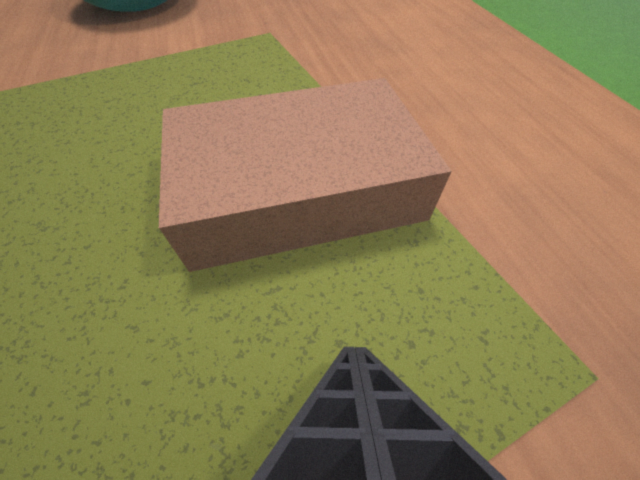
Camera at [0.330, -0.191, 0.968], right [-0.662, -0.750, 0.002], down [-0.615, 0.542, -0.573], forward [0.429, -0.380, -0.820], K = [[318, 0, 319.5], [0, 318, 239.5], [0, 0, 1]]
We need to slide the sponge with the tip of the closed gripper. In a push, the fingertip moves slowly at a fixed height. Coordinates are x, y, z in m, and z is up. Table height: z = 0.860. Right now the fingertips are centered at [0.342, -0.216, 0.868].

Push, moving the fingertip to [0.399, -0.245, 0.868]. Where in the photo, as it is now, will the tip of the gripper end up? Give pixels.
[306, 207]

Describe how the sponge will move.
It slides along with almost no turn.
